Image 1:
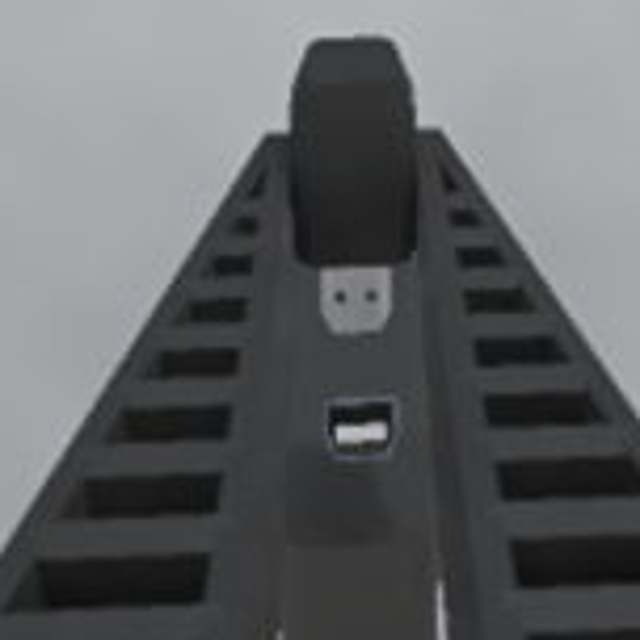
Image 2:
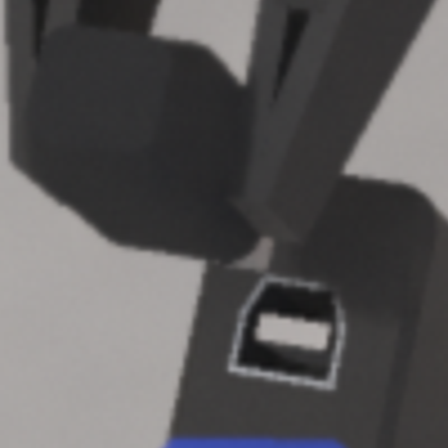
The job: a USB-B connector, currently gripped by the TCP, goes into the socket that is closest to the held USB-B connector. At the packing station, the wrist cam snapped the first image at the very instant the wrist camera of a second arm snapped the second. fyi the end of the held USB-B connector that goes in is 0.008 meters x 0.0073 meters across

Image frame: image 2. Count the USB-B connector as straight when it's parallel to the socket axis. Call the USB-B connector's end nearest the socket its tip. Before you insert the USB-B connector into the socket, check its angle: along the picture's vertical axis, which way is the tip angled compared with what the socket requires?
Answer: Down

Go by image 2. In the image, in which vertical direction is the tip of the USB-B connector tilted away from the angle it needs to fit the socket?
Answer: Down

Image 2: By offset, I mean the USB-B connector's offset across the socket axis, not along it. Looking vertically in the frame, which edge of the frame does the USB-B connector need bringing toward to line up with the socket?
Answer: The bottom edge

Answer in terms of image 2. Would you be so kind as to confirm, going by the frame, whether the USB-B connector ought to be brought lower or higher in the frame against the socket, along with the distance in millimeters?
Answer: Lower, 4 mm
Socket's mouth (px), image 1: (361, 428)
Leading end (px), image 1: (356, 308)
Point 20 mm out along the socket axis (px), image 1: (359, 311)
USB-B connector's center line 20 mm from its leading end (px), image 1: (353, 176)
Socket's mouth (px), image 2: (290, 330)
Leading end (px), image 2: (230, 221)
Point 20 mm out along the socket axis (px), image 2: (229, 284)
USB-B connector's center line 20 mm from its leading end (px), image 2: (161, 152)
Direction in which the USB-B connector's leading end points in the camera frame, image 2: [0.25, 0.27, 0.93]
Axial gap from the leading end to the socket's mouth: 25 mm
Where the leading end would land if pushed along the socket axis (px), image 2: (305, 283)
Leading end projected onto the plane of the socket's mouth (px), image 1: (358, 457)

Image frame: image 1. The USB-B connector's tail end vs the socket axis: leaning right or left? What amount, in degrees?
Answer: 0 deg
